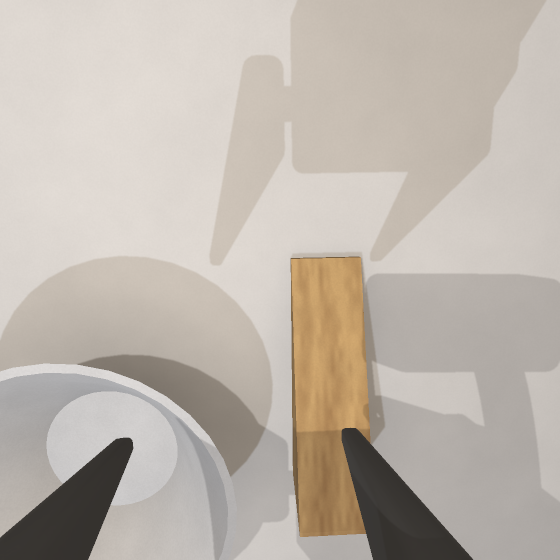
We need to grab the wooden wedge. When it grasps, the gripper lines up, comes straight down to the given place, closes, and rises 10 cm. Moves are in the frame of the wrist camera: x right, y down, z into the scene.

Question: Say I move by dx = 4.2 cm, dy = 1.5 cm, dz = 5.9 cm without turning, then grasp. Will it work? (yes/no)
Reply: yes

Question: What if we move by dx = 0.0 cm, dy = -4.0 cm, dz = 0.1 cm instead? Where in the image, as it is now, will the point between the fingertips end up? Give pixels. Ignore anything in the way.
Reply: (238, 310)

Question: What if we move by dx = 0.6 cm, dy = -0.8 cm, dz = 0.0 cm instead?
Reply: (257, 415)

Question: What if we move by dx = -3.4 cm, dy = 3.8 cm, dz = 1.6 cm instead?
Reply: (148, 527)
